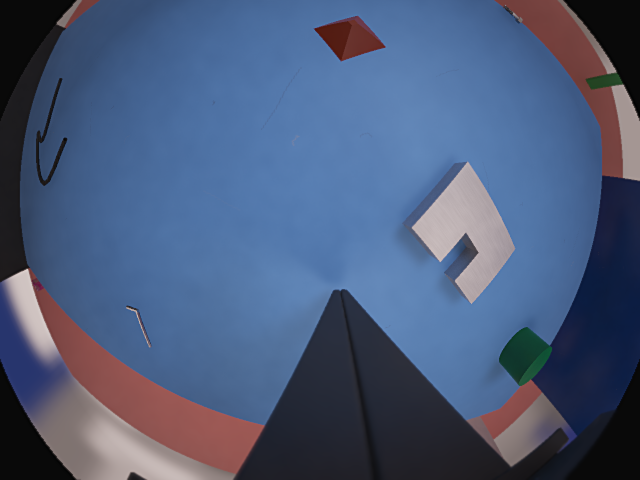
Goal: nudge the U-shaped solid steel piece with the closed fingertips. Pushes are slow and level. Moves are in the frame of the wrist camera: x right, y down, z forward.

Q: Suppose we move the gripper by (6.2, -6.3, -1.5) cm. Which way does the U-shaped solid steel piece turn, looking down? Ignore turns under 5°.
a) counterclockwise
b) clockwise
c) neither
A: b

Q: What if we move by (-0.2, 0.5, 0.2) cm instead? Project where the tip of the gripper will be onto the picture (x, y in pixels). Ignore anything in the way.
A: (335, 300)
